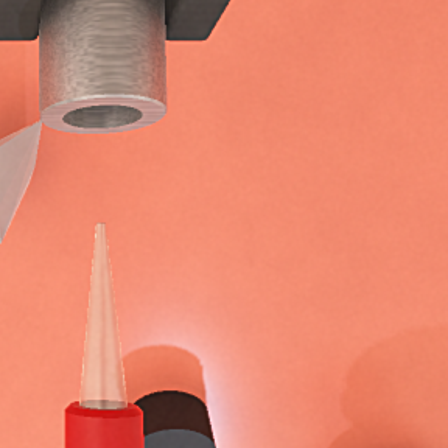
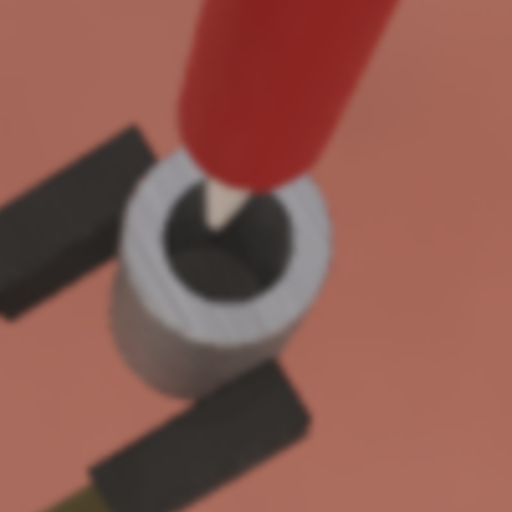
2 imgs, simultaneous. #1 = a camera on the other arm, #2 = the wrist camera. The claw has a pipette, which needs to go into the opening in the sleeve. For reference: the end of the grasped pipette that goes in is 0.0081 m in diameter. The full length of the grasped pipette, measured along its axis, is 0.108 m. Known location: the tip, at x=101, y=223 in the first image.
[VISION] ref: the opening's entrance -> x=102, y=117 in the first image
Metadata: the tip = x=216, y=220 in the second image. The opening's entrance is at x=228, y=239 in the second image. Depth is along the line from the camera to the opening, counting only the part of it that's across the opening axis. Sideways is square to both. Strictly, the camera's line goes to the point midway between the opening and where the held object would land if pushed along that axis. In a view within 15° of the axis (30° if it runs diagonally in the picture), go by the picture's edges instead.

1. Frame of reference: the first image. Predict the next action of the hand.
Move the pipette 4.8 mm to the far side. Then guide it straight in.
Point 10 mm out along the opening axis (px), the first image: x=103, y=171
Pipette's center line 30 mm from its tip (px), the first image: x=103, y=400
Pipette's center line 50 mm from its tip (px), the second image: x=284, y=34
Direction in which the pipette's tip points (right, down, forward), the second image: [0.00, 0.06, 1.00]
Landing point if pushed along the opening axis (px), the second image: x=198, y=271
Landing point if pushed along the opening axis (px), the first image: x=99, y=109

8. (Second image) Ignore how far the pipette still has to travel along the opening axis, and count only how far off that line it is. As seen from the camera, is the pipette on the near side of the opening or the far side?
near
